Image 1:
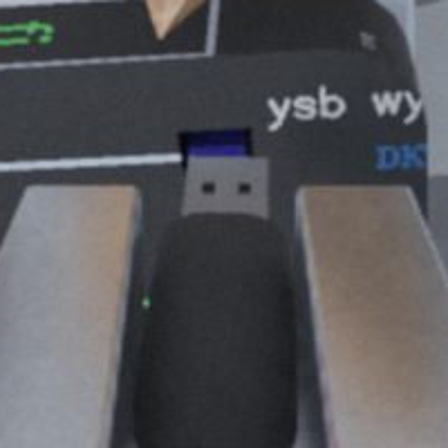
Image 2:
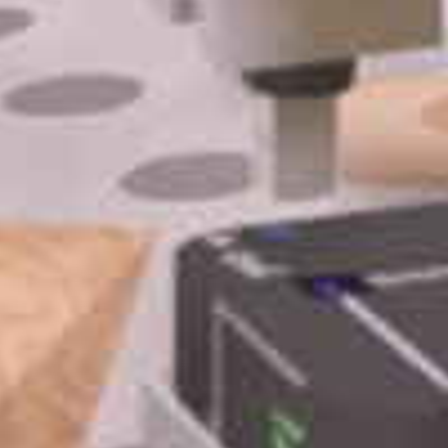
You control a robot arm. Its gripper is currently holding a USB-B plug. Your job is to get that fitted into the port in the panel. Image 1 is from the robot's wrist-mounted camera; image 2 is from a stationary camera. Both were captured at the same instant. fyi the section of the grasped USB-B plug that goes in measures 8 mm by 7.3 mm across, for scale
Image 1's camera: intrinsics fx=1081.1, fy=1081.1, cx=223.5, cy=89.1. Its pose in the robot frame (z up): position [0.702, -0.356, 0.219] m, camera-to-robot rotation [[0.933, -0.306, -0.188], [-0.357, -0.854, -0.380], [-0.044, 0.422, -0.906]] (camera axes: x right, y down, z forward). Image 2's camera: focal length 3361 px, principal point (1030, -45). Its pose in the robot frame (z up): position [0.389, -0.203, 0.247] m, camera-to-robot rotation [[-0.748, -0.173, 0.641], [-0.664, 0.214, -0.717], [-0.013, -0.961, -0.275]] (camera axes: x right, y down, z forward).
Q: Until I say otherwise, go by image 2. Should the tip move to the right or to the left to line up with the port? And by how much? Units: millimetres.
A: 4 mm right

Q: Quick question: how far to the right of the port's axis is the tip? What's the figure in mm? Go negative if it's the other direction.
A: -4

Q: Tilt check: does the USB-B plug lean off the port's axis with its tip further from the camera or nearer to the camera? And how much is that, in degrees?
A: 0°

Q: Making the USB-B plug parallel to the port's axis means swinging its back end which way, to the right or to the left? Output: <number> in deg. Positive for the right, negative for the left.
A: 0
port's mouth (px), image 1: (217, 158)
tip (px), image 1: (228, 184)
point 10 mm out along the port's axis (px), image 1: (213, 210)
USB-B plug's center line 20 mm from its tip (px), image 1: (220, 317)
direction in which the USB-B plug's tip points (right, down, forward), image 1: [0.04, -0.50, 0.86]
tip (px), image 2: (295, 190)
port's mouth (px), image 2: (334, 285)
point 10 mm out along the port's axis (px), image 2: (335, 198)
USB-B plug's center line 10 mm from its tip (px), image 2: (297, 101)
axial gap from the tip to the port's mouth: 11 mm
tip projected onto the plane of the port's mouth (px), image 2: (294, 284)
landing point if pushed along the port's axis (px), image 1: (231, 129)
